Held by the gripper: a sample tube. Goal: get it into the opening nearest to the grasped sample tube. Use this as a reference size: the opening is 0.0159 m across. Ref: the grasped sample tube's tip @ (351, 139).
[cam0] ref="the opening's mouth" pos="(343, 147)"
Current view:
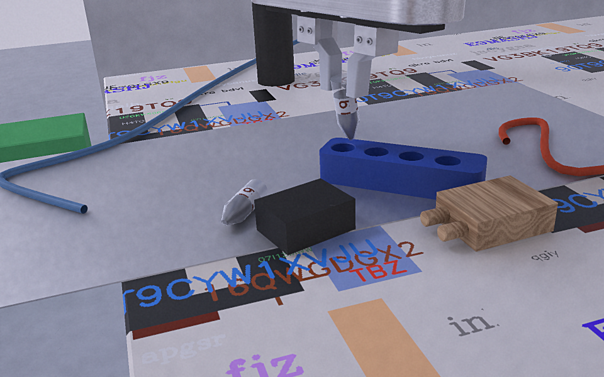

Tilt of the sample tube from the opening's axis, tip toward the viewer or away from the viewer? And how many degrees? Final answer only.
Away, 7°

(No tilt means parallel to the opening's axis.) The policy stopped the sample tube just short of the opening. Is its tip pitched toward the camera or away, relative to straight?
Its tip is pitched away from the camera.

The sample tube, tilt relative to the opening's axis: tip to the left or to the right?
Right

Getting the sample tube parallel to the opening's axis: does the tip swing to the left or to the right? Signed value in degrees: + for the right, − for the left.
-7
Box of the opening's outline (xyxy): [331, 142, 354, 151]
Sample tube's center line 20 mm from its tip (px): (347, 113)
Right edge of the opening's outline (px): (354, 146)
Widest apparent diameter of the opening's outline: 23 px
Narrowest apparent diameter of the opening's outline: 9 px
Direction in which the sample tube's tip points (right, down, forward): [0.18, 0.83, 0.53]
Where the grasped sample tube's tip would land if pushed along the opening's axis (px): (351, 146)
